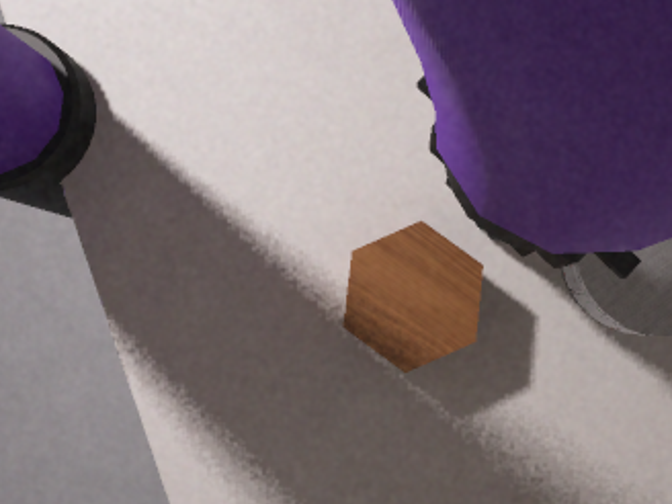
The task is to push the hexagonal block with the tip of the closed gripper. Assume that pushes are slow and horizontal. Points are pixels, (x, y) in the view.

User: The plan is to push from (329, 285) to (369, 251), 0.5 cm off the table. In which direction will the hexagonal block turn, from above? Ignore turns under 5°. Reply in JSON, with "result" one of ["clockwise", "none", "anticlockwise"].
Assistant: {"result": "clockwise"}
